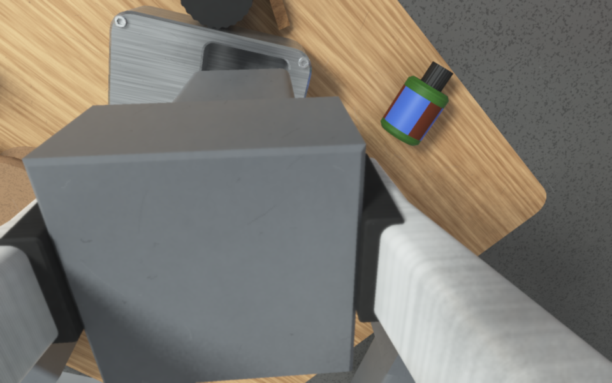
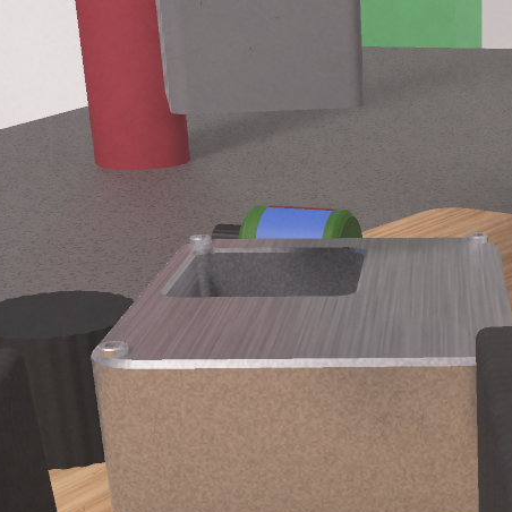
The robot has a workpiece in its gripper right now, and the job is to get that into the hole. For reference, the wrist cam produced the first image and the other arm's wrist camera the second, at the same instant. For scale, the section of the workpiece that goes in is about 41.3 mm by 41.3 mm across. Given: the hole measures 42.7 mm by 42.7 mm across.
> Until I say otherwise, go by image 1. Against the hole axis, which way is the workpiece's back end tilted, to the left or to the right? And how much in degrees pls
Left, 0.9 degrees
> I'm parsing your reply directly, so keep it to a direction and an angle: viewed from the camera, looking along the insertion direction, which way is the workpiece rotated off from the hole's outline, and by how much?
counterclockwise 14.2°
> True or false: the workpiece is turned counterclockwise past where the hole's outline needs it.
True
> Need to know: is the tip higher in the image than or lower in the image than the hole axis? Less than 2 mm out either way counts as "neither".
neither
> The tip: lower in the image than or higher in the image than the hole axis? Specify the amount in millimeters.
Lower, 0.7 mm
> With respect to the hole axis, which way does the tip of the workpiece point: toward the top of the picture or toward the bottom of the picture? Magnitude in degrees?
Down, 0.2 degrees
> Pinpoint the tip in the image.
[244, 118]
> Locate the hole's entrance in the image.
[241, 93]
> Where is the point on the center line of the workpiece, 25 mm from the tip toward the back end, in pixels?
[240, 138]
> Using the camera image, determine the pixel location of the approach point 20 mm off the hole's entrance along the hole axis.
[239, 104]
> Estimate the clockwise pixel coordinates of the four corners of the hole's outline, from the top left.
[204, 41], [290, 60], [273, 139], [194, 124]
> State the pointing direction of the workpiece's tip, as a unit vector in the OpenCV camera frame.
[-0.07, -0.47, 0.88]
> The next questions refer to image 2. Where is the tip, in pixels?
[260, 97]
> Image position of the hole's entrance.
[270, 270]
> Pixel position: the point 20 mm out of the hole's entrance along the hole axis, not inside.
[264, 186]
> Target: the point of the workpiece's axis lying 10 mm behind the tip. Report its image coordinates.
[257, 51]
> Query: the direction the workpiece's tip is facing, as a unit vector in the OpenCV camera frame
[0.00, 0.91, 0.41]
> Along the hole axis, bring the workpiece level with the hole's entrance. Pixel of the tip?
[272, 267]
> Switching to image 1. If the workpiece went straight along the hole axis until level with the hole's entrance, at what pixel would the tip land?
[246, 94]
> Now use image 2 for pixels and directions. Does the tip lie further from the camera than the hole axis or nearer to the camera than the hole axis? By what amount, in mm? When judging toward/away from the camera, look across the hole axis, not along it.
Further, 2.8 mm
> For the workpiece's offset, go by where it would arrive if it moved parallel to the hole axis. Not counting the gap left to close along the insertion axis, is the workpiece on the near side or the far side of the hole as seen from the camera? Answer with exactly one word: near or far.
far
